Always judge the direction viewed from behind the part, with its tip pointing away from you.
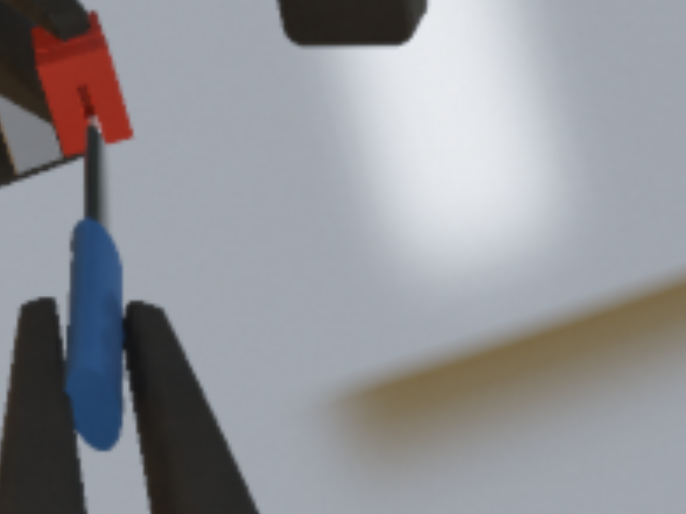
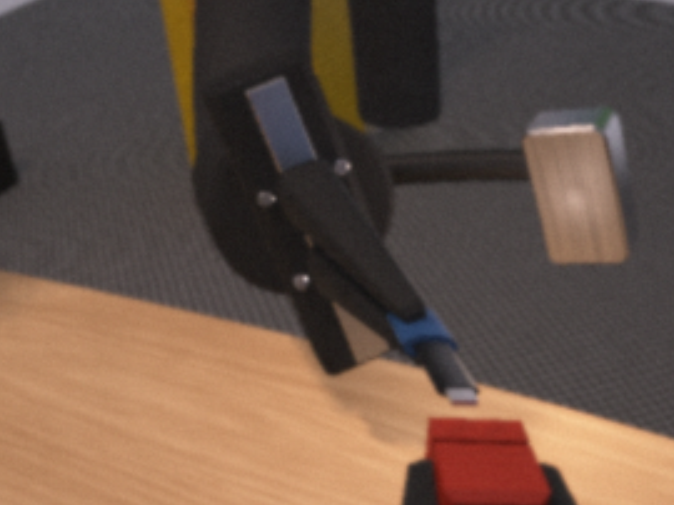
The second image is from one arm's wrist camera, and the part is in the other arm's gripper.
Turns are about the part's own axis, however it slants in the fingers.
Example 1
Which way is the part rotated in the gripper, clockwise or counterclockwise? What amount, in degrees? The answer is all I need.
Counterclockwise, 22 degrees
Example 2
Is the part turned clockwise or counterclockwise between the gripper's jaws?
Counterclockwise
